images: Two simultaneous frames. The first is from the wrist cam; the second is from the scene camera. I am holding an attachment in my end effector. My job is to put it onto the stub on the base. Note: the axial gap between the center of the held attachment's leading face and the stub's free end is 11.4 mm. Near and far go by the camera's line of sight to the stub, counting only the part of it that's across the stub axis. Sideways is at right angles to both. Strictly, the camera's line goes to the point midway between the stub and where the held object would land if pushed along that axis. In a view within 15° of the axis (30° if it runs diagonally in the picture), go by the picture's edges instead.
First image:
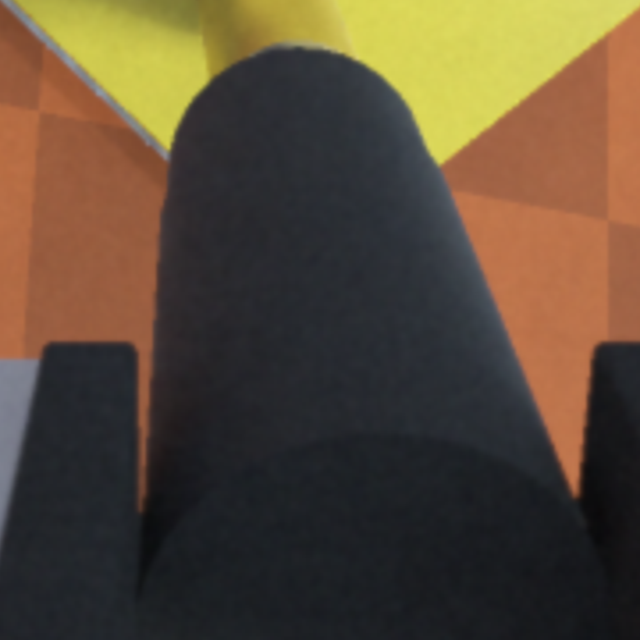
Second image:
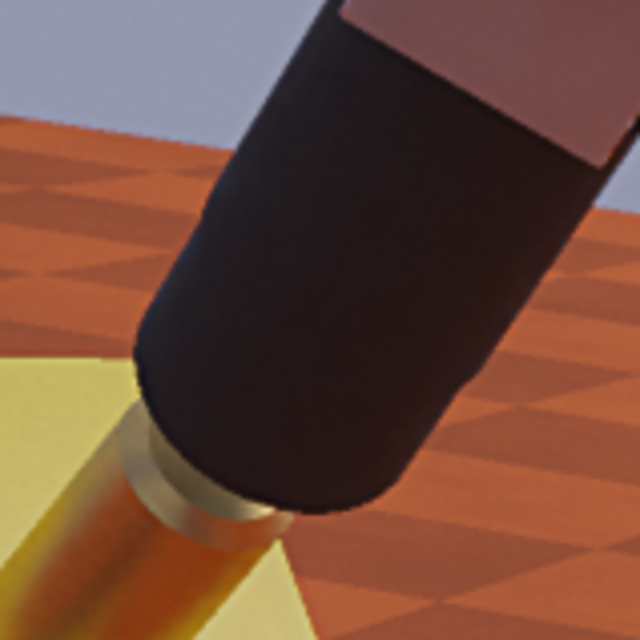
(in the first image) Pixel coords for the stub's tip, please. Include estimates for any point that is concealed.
[296, 122]
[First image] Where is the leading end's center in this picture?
[296, 169]
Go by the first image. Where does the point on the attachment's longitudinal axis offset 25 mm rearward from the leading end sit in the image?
[313, 273]
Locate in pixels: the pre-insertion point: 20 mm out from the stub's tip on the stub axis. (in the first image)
[319, 207]
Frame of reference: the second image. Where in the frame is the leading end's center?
[275, 390]
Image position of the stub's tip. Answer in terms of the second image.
[218, 455]
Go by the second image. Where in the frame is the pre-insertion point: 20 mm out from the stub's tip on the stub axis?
[326, 323]
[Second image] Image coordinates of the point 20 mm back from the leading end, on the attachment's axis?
[365, 251]
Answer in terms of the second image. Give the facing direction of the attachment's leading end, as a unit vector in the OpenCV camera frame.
[-0.45, 0.59, 0.68]
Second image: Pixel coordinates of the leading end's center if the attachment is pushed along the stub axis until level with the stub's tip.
[214, 465]
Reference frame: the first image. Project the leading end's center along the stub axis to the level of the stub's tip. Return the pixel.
[284, 123]
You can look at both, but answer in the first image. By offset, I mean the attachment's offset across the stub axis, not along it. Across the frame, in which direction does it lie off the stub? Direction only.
left
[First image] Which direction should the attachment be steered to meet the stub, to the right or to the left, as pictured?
It should be steered to the right.
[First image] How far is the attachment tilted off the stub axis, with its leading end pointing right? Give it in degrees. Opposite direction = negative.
1.7
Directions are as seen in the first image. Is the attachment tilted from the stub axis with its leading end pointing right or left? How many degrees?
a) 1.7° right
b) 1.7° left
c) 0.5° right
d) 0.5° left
a
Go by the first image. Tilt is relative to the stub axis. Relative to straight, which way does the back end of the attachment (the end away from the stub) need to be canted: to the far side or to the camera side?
Far side
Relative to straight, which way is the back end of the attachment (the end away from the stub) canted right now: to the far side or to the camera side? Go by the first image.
Camera side
